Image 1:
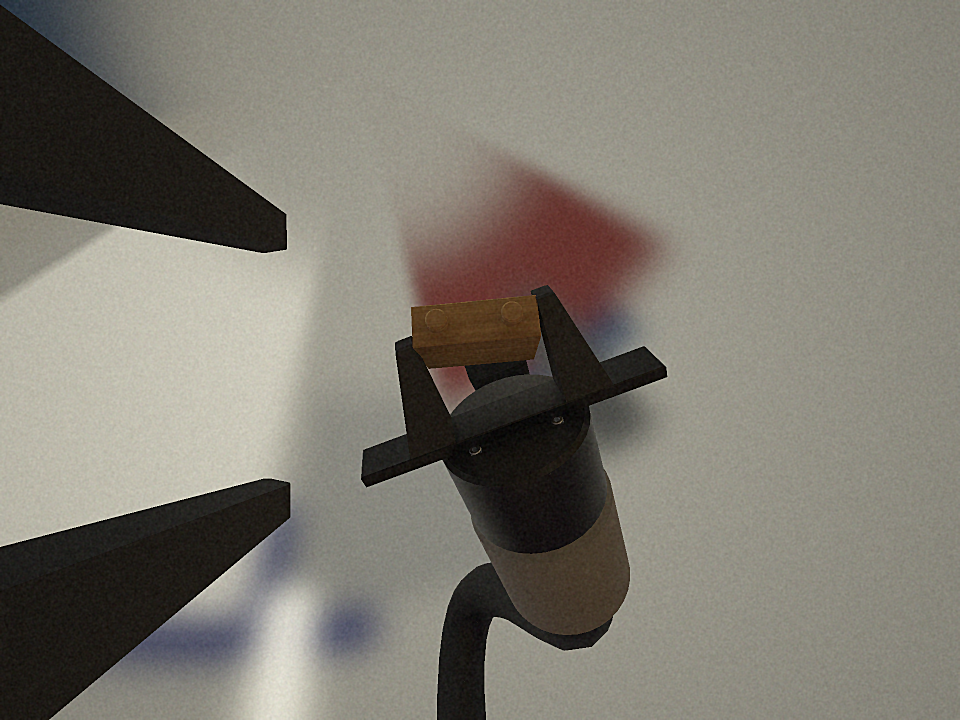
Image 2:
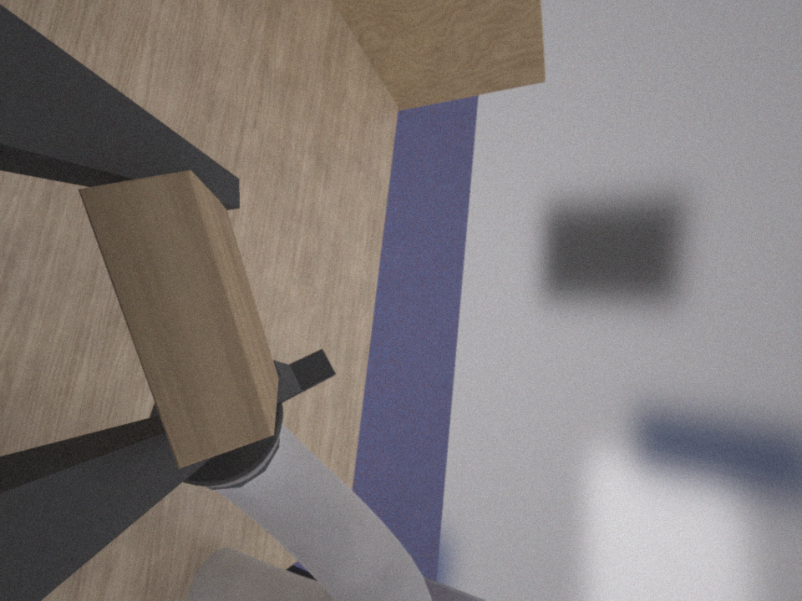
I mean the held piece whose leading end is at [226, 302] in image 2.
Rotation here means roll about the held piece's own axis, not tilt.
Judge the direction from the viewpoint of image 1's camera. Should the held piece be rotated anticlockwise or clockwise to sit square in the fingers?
anticlockwise
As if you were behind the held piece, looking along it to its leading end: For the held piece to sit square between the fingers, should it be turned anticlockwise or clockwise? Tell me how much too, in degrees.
clockwise, 15.0 degrees
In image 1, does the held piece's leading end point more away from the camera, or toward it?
toward
